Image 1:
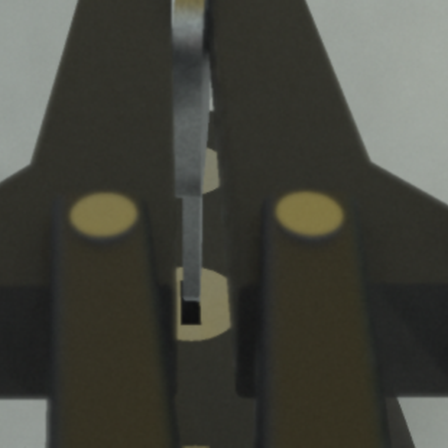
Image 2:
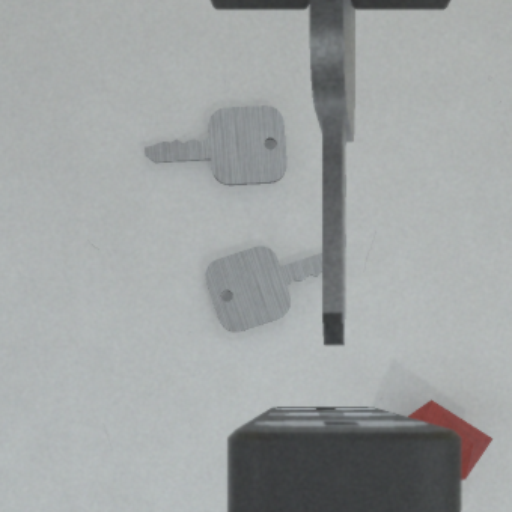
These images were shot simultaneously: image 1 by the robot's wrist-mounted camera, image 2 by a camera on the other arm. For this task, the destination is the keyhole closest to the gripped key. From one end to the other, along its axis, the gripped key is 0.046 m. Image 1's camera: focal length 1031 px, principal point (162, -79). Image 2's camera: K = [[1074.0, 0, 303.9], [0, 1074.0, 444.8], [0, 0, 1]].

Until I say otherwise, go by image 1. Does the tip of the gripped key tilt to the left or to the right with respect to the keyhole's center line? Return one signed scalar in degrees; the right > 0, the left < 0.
0
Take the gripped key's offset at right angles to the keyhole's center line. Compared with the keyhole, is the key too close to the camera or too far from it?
Too close
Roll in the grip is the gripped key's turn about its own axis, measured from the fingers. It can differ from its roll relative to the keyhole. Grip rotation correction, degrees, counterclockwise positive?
+5°
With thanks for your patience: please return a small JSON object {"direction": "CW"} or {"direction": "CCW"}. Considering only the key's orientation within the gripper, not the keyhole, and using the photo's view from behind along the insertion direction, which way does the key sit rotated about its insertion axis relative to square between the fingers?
{"direction": "CW"}
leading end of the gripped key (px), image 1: (192, 294)
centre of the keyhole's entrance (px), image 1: (190, 302)
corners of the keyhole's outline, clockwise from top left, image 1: (179, 280), (199, 280), (201, 325), (180, 325)
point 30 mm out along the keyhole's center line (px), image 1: (191, 111)
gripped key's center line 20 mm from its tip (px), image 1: (193, 161)
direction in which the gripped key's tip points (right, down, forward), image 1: [0.01, 0.92, 0.39]
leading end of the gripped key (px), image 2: (334, 345)
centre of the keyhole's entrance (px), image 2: (331, 414)
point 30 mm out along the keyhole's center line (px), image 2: (331, 125)
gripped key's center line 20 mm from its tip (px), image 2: (334, 141)
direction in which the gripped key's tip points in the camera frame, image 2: [0.00, 1.00, 0.05]
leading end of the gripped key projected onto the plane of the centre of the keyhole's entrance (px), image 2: (334, 416)
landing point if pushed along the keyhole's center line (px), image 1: (192, 337)
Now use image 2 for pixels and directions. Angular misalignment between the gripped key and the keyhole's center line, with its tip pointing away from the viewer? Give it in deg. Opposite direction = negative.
0
